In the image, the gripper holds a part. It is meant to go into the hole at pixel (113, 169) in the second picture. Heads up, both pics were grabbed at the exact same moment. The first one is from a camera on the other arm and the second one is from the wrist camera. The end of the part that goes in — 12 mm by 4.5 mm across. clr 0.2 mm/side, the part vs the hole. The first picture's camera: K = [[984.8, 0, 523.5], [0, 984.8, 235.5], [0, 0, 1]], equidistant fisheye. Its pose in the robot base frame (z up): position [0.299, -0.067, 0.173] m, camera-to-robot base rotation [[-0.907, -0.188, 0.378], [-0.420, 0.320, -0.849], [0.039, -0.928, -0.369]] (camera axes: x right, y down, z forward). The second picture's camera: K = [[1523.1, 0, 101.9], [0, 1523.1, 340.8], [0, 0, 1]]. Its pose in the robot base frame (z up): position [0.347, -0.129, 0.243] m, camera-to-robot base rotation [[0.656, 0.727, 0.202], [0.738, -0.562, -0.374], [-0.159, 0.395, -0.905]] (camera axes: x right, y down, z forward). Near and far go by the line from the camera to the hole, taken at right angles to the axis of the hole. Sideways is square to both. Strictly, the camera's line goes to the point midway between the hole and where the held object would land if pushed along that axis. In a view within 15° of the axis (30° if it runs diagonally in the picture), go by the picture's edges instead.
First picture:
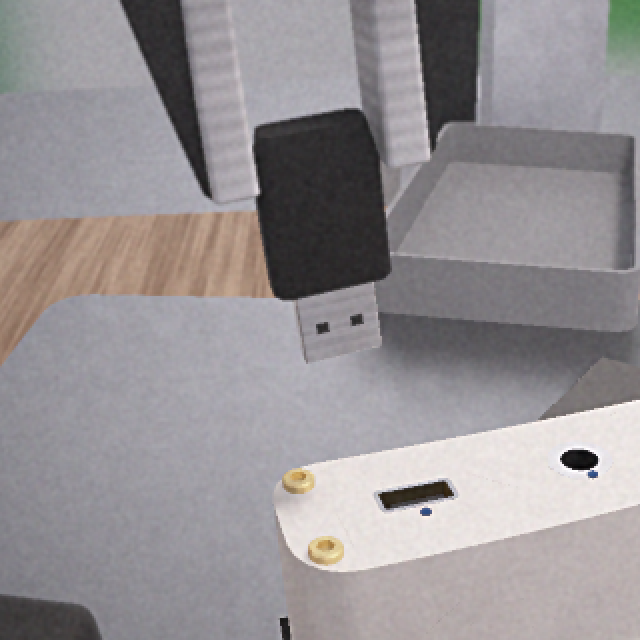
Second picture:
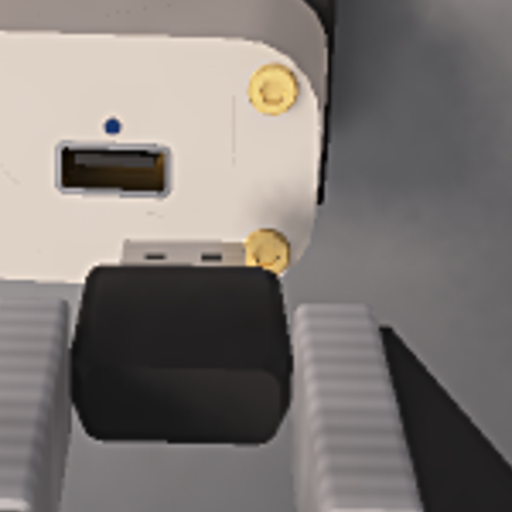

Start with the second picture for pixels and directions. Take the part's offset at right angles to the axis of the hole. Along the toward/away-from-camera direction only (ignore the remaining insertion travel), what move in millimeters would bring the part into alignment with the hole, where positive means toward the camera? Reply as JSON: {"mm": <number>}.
{"mm": -4.7}
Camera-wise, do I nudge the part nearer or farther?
farther
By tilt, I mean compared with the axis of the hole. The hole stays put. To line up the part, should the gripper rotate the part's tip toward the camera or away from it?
Rotate the tip 5° toward the camera.
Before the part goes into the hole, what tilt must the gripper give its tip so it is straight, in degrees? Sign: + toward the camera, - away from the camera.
+5°
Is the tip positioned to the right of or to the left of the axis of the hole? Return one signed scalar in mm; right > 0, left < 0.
10.9
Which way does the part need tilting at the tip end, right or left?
Right
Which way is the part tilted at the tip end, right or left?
Left
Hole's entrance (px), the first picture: (416,495)
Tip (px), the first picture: (341,348)
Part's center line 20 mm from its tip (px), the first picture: (323,231)
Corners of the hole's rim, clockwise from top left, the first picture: (377,493), (445,480), (455,496), (385,510)
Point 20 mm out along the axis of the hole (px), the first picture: (414,396)
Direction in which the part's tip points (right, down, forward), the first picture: [0.03, 0.89, 0.45]
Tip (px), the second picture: (183,261)
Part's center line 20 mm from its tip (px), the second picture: (181,331)
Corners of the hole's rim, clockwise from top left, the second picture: (61,147), (165,151), (164,192), (61,187)
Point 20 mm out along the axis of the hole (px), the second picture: (84,224)
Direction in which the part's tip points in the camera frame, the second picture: [0.06, -0.35, 0.93]
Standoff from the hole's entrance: 31.1 mm
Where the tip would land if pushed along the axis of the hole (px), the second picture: (212,170)
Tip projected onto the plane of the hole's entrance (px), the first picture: (350,509)
